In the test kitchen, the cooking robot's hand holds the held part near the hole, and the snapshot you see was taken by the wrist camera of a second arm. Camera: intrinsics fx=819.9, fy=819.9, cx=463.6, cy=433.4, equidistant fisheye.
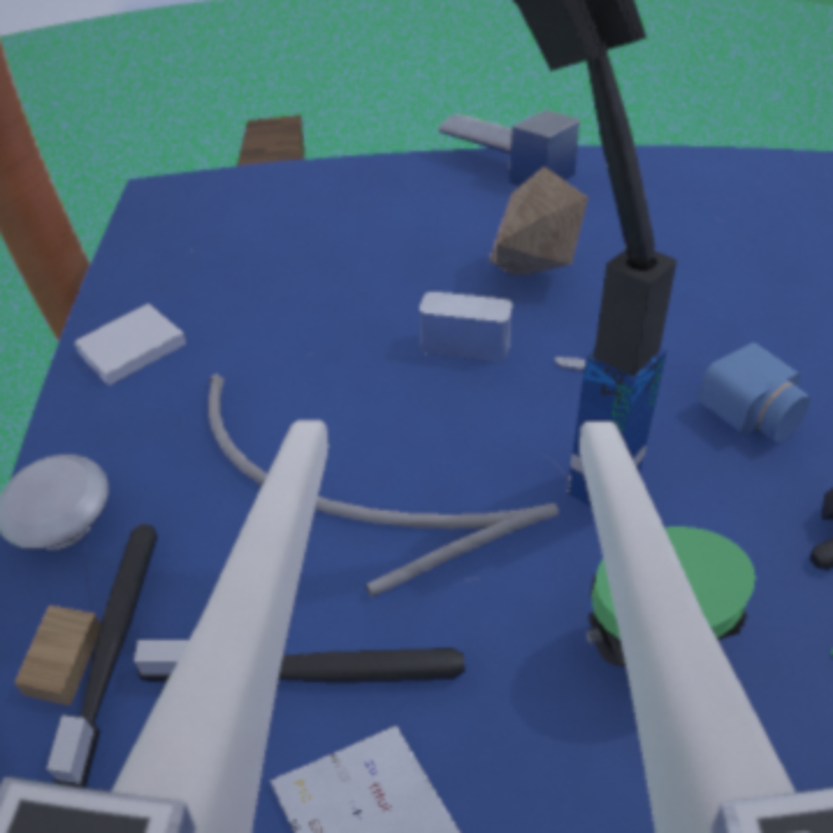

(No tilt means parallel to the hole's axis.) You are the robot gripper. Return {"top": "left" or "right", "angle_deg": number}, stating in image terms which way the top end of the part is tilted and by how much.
{"top": "left", "angle_deg": 18}
